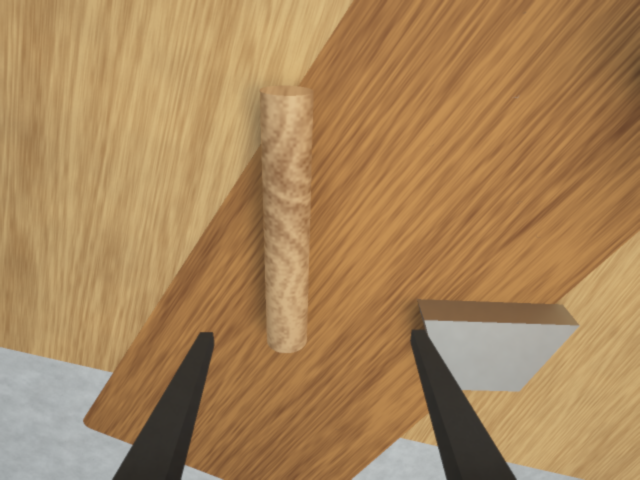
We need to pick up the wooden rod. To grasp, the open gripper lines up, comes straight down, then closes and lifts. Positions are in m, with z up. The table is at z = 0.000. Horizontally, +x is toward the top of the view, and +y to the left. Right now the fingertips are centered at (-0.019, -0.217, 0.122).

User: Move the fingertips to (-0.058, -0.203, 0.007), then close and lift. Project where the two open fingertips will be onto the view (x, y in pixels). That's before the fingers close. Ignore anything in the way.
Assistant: (233, 257) and (343, 256)

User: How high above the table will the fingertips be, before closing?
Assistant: 0.007 m

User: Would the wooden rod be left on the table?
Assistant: No.
